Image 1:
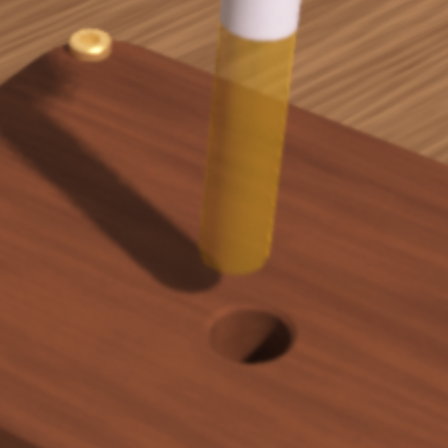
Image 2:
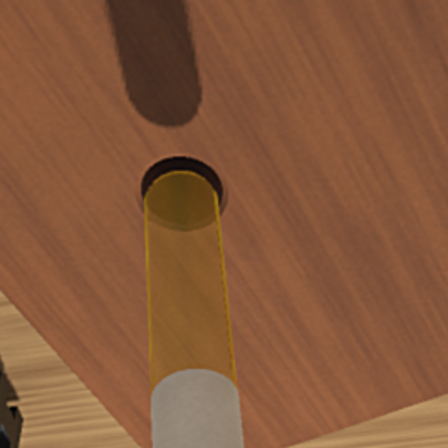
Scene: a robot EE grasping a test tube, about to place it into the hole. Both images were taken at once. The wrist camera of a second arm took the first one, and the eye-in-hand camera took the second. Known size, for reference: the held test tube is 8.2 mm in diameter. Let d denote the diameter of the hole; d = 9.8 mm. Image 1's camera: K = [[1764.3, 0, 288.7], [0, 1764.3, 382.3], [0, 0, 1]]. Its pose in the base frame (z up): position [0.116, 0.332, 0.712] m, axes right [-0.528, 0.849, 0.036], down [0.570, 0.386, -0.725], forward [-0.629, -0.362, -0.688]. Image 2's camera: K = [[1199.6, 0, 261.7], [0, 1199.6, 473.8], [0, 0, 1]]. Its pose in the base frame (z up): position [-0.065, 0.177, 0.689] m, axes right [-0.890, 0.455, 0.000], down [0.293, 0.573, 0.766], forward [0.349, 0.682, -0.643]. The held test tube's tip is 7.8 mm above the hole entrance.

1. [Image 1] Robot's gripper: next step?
Swing the test tube's tail end 4 degrees left and 3 degrees toward the camera, pivoting on its leading end. Move the test tube 2.2 mm right and 4.7 mm toward the camera. Then guide it straight in.
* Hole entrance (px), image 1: (250, 332)
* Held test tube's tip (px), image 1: (233, 256)
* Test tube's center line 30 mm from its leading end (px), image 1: (257, 29)
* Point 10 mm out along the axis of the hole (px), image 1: (252, 267)
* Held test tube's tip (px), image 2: (180, 198)
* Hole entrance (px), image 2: (181, 194)
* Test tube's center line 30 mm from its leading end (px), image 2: (194, 391)
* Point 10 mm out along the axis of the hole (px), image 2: (177, 248)
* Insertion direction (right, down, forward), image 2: [0.00, -0.77, 0.64]
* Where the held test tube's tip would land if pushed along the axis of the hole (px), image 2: (183, 157)
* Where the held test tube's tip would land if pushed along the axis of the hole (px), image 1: (232, 306)
